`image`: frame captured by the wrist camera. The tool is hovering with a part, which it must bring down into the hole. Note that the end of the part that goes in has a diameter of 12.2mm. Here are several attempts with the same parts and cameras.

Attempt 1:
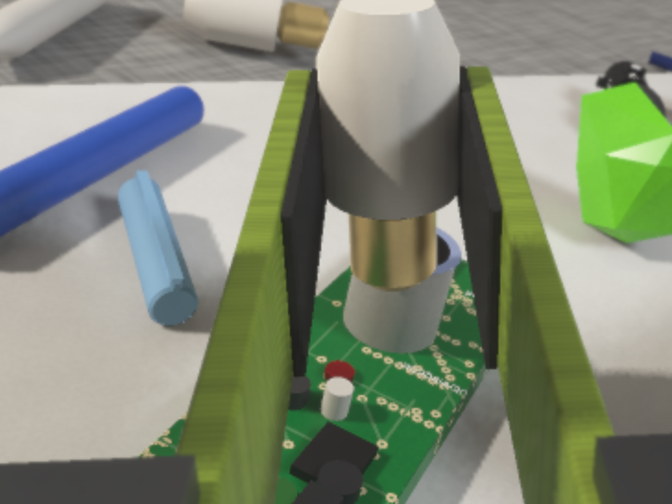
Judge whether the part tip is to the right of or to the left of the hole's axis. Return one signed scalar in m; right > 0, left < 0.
-0.0012

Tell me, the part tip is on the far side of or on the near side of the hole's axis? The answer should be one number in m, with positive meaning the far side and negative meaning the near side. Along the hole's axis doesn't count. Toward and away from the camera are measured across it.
-0.0116

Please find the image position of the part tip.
[393, 275]

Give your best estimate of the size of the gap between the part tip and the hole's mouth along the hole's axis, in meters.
0.0011 m

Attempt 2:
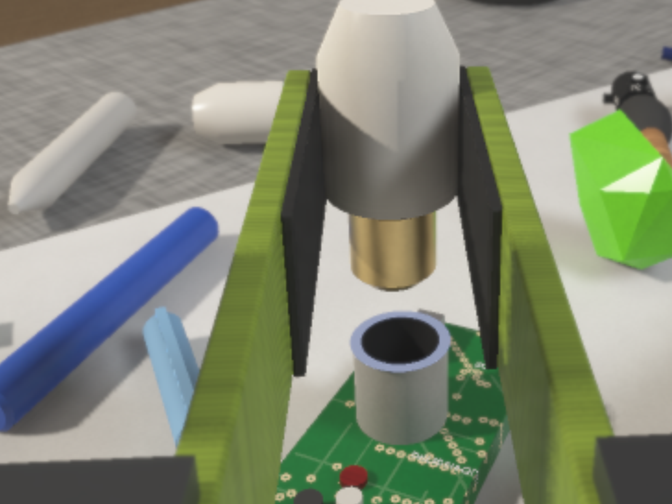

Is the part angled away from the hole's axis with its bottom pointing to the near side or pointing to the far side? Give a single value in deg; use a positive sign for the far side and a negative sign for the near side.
0.0

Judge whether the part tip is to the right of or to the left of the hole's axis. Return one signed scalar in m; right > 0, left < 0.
-0.0008

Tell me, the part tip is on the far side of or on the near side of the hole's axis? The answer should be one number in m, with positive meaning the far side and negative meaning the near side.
-0.0116

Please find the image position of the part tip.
[393, 275]

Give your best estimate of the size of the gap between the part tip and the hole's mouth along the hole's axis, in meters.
0.0197 m

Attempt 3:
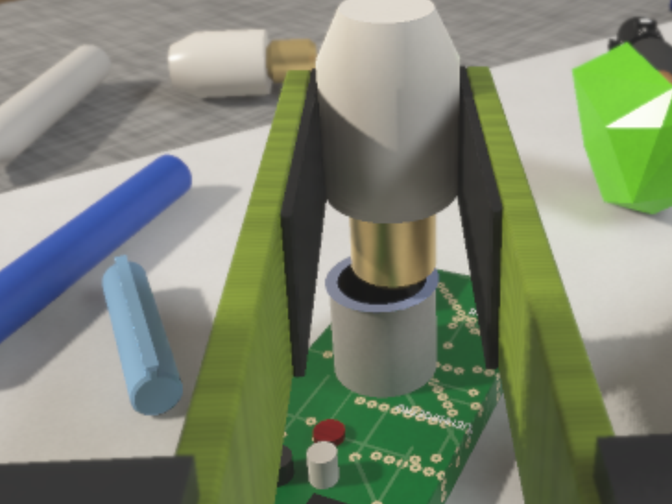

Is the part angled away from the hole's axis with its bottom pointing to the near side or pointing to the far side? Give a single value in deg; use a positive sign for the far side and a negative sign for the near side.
2.9

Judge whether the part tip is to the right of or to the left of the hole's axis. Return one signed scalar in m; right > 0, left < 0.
0.0018

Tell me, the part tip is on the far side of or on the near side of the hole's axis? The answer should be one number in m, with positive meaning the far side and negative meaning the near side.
0.0002

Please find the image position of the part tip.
[394, 271]

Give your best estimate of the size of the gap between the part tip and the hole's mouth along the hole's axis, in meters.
0.0010 m

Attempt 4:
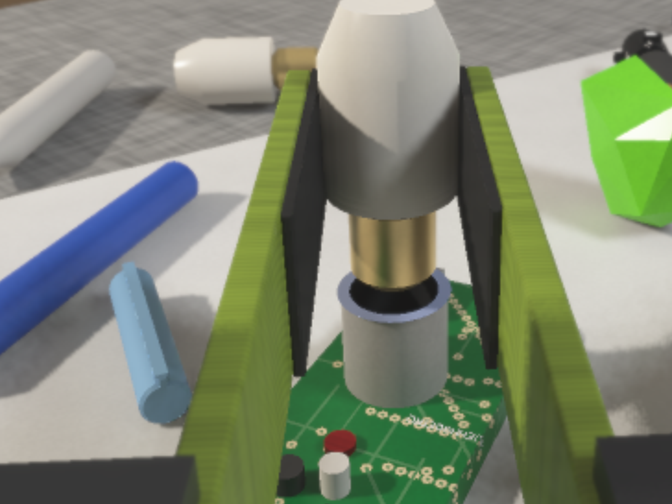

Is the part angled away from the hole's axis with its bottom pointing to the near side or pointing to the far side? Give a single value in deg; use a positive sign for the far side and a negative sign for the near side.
0.0

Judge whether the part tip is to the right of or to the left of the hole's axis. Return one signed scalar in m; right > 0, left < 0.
0.0000

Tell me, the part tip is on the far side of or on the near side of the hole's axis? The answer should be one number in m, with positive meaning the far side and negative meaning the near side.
0.0000

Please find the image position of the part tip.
[393, 275]

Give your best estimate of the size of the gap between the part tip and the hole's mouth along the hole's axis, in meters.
0.0024 m

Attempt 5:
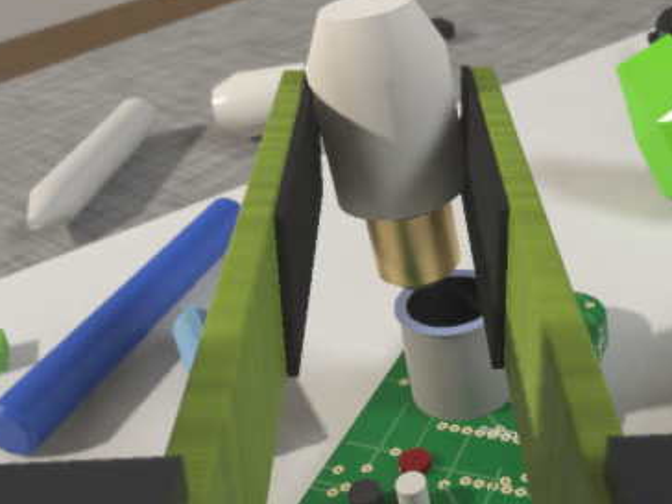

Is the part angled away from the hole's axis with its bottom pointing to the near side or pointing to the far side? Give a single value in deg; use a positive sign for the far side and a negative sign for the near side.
0.5

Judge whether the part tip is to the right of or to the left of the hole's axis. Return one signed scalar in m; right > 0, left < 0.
-0.0035

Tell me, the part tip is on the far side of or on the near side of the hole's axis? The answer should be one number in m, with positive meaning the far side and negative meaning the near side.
0.0022

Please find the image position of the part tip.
[421, 272]

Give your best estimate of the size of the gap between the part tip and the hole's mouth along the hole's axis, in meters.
0.0041 m

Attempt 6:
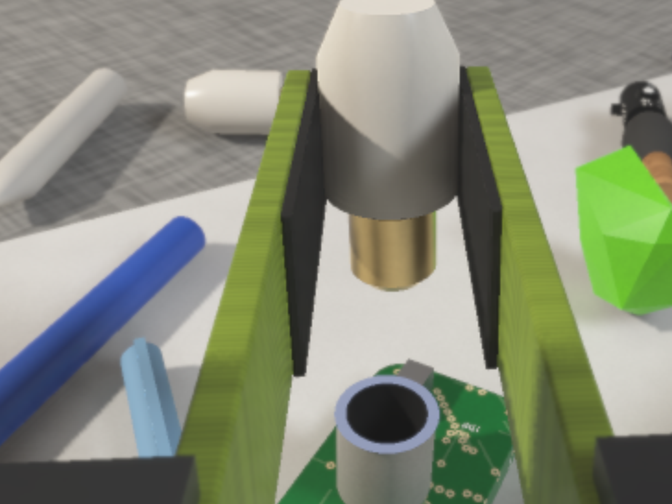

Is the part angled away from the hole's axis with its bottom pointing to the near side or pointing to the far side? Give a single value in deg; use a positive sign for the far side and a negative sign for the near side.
-4.6

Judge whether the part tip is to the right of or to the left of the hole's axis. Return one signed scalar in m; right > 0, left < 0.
0.0000

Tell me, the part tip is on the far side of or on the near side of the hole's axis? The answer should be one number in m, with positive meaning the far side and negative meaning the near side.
0.0000

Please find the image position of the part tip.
[393, 275]

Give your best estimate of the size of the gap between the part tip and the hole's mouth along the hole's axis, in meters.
0.0266 m
